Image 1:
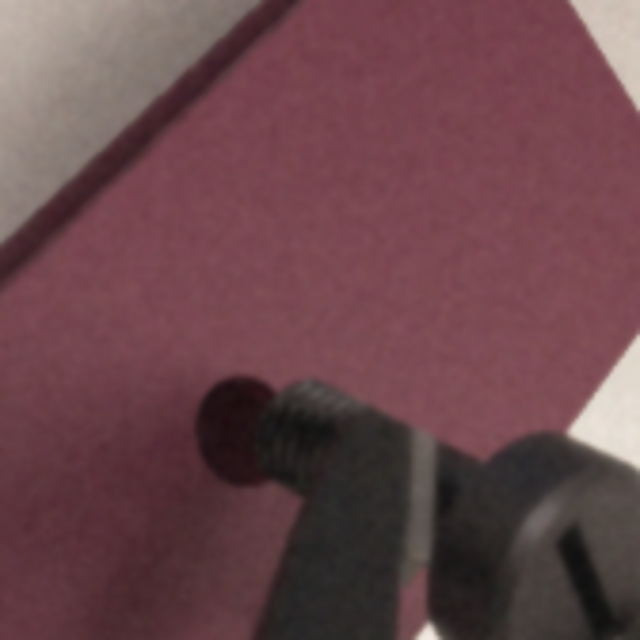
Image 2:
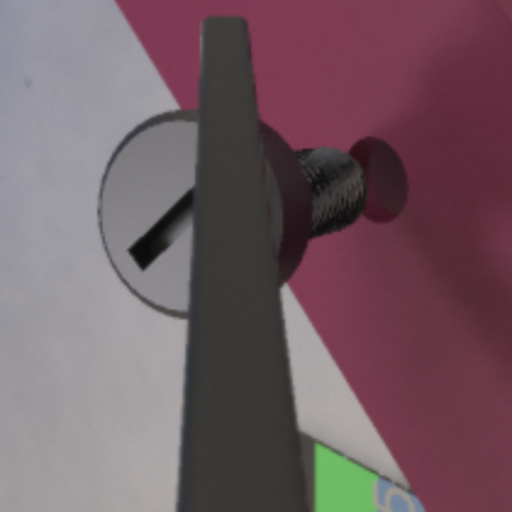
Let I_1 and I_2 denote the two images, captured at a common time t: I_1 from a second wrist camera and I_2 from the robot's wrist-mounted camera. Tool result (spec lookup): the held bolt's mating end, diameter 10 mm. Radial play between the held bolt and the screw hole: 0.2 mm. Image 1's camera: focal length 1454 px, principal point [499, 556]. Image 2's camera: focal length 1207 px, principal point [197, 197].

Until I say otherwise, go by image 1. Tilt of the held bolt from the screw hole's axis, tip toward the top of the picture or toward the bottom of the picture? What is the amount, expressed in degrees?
Up, 25 degrees
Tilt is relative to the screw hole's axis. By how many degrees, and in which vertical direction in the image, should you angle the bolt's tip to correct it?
25° down
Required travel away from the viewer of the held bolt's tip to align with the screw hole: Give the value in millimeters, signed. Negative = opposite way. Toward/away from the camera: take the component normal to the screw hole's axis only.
-0.4
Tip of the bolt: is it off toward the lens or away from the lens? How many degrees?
Toward the lens, 6°
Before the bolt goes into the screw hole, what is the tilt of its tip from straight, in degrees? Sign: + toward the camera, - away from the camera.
+6°
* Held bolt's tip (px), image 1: [296, 430]
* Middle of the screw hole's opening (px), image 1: [245, 431]
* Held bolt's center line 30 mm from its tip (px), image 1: [546, 563]
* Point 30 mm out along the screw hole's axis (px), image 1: [446, 402]
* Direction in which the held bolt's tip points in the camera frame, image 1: [-0.71, -0.39, 0.58]
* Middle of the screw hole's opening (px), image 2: [375, 180]
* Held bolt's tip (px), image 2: [329, 189]
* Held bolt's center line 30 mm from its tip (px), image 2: [202, 212]
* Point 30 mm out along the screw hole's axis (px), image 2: [170, 233]
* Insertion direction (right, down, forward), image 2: [0.79, -0.19, 0.58]
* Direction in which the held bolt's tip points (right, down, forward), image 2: [0.48, -0.08, 0.87]
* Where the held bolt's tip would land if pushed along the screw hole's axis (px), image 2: [378, 177]
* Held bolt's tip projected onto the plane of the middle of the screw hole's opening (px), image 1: [250, 437]
